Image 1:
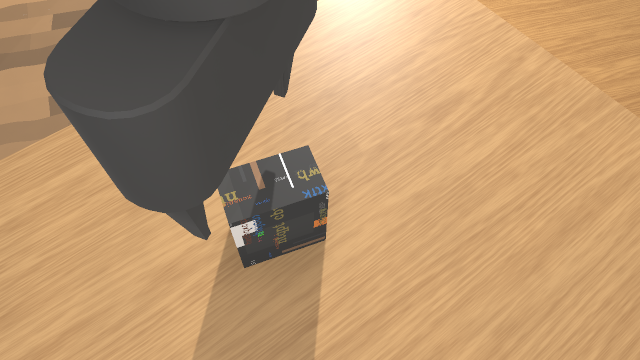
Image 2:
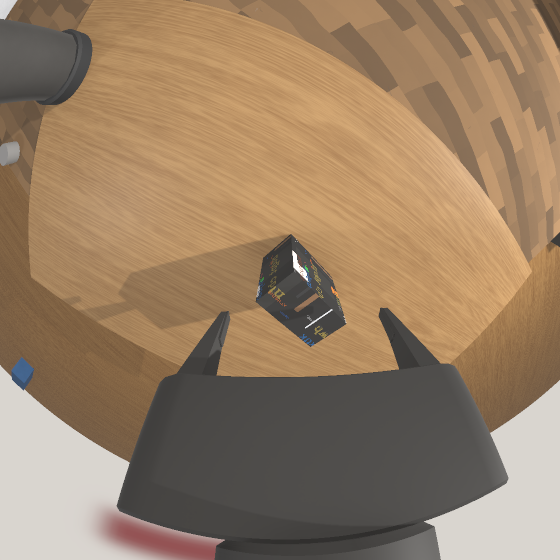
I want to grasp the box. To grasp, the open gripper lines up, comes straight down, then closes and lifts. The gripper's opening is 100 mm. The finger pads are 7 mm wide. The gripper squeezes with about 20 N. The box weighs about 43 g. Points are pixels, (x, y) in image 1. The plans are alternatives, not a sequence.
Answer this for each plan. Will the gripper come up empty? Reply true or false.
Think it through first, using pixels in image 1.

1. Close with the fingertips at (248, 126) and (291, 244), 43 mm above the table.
Way in: clear.
The fingers overlap it by 32 mm from their tips.
Width at the pads: 36 mm
Once gripped, the pads press on it head-on.
Weight: about 43 g
Center of mass: (274, 209), 3 mm horizontally from the middle of where it's gripped
The pads can hold that.
Answer: false

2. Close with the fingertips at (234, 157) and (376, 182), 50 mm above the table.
Way in: clear.
The fingers overlap it by 24 mm from their tips.
They meet a corner or a slope.
That's too steep for friction to hold.
Answer: true

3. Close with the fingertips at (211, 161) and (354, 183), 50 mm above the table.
Way in: clear.
The fingers overlap it by 24 mm from their tips.
They meet a corner or a slope.
That's too steep for friction to hold.
Answer: true
